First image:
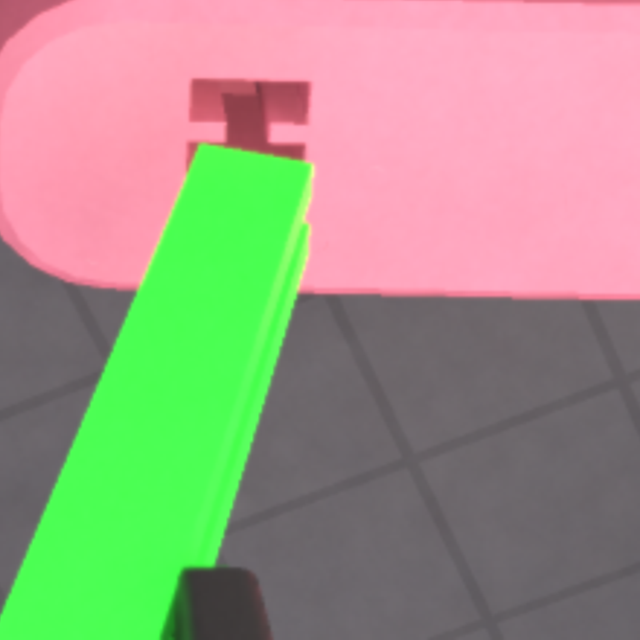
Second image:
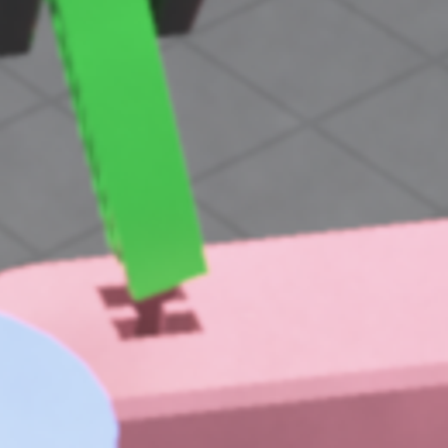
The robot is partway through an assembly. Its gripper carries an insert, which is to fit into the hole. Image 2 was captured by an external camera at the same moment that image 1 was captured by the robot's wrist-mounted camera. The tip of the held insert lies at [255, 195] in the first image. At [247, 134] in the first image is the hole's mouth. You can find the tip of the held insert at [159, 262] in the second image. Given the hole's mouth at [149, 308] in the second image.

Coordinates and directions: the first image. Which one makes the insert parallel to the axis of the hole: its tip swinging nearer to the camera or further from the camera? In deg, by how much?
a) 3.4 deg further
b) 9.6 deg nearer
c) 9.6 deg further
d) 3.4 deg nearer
a

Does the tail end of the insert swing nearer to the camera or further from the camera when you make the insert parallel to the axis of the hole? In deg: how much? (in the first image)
nearer, 3.4 deg

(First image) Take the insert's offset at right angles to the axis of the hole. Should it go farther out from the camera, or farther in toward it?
Farther in toward the camera, 1 mm.

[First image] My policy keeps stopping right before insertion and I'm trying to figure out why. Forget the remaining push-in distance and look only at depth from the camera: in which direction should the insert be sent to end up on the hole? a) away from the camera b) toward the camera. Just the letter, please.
b

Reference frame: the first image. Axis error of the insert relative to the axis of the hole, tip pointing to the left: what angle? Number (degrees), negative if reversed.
-19.5

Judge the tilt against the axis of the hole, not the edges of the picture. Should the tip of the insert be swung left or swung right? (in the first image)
It should be swung left.
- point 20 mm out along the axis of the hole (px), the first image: [282, 307]
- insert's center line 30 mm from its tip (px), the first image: [125, 556]
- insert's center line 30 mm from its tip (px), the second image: [108, 53]
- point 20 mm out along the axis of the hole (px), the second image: [174, 141]
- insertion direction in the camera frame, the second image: [0.03, 0.76, 0.65]
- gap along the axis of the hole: 0.006 m
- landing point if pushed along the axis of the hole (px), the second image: [151, 314]
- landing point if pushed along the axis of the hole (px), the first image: [245, 145]

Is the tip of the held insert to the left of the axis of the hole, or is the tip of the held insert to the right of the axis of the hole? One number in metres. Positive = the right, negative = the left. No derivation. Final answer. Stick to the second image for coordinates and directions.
0.000

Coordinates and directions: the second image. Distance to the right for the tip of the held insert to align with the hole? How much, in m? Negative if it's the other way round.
0.000
